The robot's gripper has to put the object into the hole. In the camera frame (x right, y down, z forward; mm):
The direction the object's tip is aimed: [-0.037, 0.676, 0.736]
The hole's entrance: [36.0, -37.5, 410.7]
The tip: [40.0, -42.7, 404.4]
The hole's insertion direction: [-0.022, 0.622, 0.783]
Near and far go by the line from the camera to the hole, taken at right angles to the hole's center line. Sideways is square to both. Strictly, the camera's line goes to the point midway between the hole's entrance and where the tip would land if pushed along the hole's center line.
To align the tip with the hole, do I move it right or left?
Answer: left
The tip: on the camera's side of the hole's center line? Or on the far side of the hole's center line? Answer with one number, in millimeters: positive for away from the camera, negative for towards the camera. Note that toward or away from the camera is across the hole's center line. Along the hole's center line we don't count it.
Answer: 0.8
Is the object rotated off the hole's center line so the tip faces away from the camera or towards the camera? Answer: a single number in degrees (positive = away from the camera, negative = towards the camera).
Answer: -4
